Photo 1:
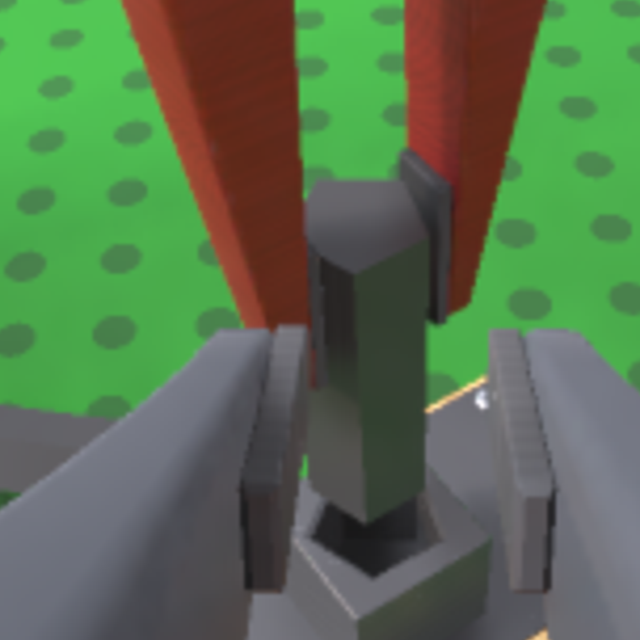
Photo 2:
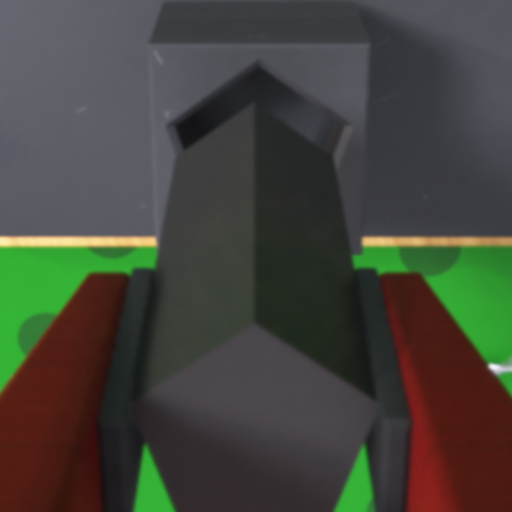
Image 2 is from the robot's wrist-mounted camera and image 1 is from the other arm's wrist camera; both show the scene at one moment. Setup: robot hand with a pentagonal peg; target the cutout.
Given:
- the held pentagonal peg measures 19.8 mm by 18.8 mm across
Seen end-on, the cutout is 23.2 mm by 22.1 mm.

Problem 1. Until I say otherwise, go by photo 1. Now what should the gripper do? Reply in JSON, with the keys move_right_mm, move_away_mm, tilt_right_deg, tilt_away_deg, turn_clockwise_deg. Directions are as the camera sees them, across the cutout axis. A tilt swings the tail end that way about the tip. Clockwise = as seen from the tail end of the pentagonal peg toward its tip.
{"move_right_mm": 1.1, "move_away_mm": -0.4, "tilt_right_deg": 0, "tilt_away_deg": 0, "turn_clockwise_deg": 0}
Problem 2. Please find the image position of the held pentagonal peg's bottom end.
(367, 473)
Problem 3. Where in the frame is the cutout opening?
(376, 518)
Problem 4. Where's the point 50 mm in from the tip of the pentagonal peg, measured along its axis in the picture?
(359, 268)
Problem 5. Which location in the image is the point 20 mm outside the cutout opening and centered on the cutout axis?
(373, 451)
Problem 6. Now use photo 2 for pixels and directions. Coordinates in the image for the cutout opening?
(259, 154)
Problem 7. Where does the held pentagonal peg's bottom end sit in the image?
(254, 181)
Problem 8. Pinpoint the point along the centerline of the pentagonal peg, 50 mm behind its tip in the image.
(254, 379)
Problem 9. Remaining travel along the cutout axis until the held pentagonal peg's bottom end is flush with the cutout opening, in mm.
13.1 mm
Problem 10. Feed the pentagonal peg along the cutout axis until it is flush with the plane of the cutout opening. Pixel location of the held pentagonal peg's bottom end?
(254, 148)
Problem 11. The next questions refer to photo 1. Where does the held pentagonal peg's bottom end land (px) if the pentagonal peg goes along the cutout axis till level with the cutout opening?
(369, 516)
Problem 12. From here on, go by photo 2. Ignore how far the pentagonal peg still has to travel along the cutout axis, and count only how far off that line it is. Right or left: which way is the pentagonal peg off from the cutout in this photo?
It's off to the left.
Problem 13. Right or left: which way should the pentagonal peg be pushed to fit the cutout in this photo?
It should be pushed to the right.
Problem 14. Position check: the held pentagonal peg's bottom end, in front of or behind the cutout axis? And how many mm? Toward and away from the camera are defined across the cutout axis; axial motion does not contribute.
In front, 1.0 mm
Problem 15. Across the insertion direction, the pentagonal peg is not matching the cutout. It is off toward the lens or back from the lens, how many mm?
Toward the lens, 1.0 mm.
